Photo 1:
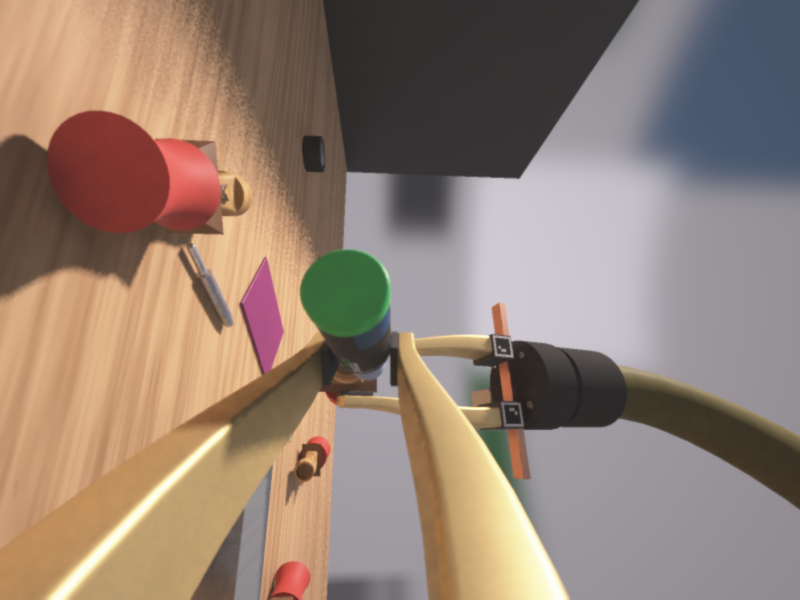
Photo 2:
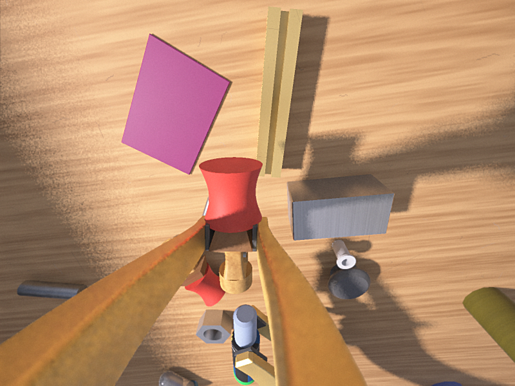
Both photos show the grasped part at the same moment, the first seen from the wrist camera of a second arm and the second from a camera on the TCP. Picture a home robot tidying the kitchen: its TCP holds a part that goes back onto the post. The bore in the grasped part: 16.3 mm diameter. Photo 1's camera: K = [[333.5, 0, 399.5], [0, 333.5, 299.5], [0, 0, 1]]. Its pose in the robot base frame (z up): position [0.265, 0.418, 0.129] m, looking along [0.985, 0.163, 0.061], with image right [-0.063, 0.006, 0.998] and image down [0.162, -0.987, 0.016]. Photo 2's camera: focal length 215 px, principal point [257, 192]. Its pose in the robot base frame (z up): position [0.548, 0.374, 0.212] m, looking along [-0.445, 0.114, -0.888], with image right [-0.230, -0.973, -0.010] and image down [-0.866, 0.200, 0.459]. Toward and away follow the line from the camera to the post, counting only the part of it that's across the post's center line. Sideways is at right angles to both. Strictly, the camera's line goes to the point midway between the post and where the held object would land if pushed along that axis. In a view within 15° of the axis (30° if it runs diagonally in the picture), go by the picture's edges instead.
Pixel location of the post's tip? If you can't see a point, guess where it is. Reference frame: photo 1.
[368, 363]

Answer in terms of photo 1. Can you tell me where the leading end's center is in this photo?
[347, 358]

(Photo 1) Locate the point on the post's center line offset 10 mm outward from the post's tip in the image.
[370, 368]

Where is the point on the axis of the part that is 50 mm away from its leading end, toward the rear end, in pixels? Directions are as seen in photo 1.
[347, 376]

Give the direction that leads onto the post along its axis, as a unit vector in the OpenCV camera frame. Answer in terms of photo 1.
[0.02, -0.40, -0.92]

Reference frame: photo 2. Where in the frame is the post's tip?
[245, 313]

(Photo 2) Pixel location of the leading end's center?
[236, 281]

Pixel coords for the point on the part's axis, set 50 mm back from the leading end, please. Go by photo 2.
[233, 214]

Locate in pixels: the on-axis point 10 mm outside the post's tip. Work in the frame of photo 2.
[245, 304]

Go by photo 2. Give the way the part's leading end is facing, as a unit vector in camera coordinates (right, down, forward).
[0.00, 0.92, 0.38]

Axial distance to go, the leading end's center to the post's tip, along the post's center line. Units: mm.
17 mm

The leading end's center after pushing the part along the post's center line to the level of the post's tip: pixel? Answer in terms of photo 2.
[237, 296]

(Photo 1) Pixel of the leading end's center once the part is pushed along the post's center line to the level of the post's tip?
[343, 350]

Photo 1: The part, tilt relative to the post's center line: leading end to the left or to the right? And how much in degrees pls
right, 6 degrees

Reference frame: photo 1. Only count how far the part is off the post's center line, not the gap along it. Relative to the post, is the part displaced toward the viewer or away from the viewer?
Away from the viewer

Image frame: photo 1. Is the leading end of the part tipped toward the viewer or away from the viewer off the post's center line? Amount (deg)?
toward, 4 degrees

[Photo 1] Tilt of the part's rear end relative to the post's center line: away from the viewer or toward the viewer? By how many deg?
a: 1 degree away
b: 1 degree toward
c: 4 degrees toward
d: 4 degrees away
d
